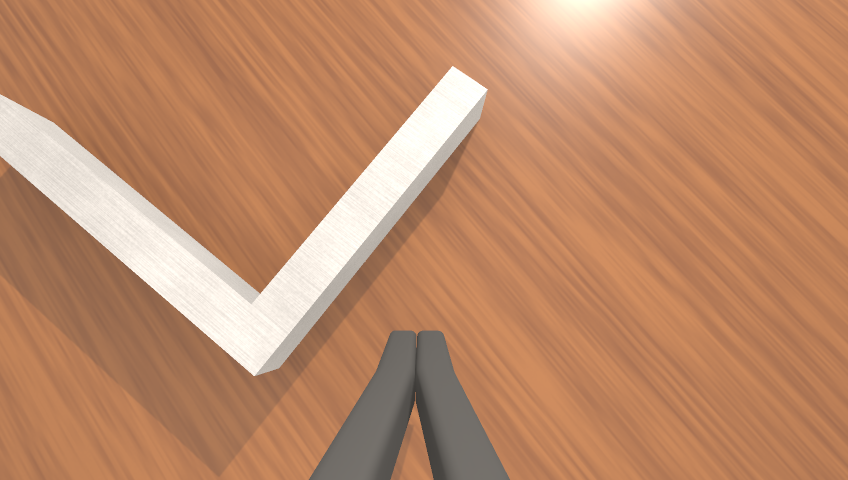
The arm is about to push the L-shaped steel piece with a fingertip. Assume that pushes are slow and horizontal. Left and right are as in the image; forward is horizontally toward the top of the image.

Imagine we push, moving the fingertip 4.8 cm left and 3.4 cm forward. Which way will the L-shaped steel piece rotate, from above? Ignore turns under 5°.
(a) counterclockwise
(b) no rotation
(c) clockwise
b

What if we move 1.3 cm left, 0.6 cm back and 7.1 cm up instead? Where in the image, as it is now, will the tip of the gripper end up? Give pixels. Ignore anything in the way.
(287, 449)

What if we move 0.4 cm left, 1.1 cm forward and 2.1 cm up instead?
(398, 309)

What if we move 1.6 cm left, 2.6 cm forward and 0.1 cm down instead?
(365, 261)

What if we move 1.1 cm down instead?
(417, 346)
